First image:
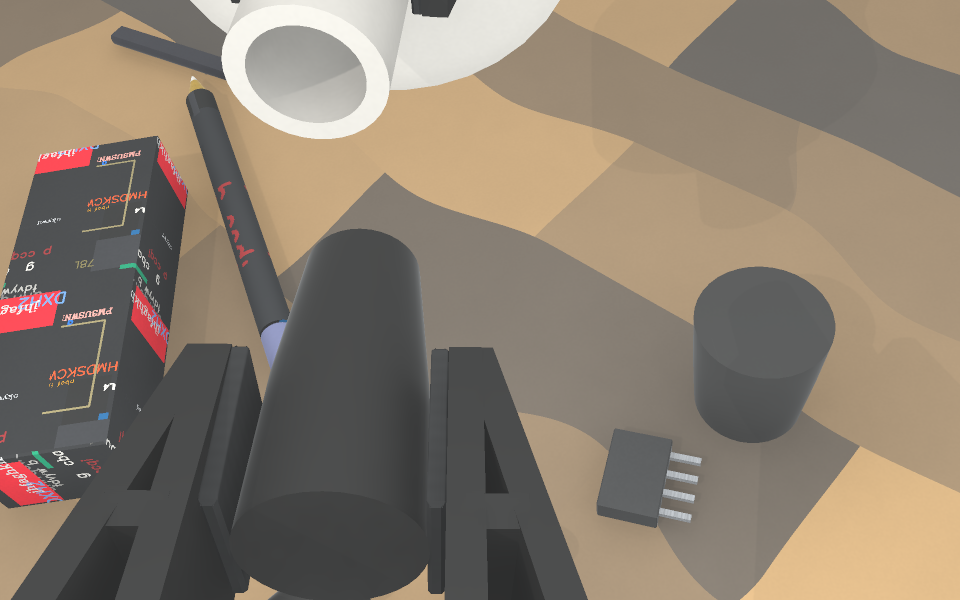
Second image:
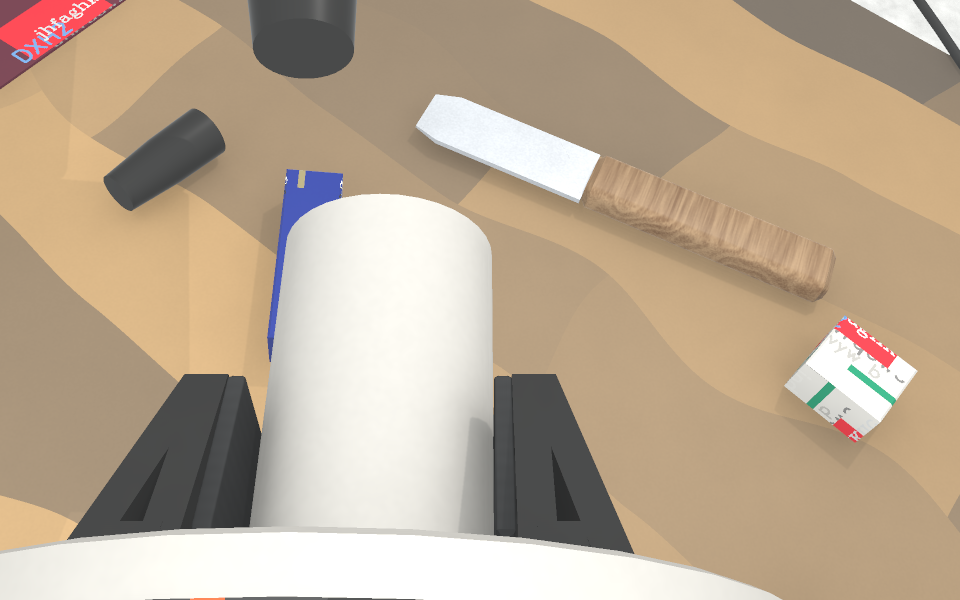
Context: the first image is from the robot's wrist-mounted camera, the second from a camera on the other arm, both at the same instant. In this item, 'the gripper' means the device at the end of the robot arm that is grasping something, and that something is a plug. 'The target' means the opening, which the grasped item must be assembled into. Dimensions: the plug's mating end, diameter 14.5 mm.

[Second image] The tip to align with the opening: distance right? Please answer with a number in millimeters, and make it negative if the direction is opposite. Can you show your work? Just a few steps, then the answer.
Tip at (303, 50), opening at (389, 256)
Gap along the axis ≈ 29.2 mm
Pushed straight in, it lands at (275, 259)
Its miss has a component of 113.2 px left
Scale that way ≈ 10.08 px/mm
Offset = 113.2 / 10.08 = 11.2 mm
So: 11.2
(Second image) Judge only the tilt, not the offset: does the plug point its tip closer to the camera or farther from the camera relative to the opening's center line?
Farther
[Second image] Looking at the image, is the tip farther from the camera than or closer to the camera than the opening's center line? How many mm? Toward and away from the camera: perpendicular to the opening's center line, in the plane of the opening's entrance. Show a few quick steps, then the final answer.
The second image: tip at (303, 50), opening at (389, 256)
The first image: tip at (363, 273), opening at (306, 76)
Let g be the gap along the axis, d the offset away from the second image's camera, and s the offset to the right in the second image
s ≈ -11.2 mm
In the second image it looks 23.4 mm out along the axis: 0.84 g - 0.55 d - 0.04 s = 23.4
In the first image it looks 17.0 mm out along the axis: 0.67 g + 0.64 d + 0.38 s = 17.0
Solving: g = 29.1 mm, d = 2.7 mm
So: Farther, 2.7 mm
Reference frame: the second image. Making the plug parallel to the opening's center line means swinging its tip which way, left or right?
Left
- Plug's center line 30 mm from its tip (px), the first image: (334, 521)
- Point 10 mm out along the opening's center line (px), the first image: (289, 132)
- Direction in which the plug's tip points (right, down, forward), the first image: [-0.02, -0.68, 0.74]
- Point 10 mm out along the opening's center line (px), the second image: (394, 177)
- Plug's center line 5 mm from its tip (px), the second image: (303, 14)
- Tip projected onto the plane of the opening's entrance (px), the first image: (400, 87)
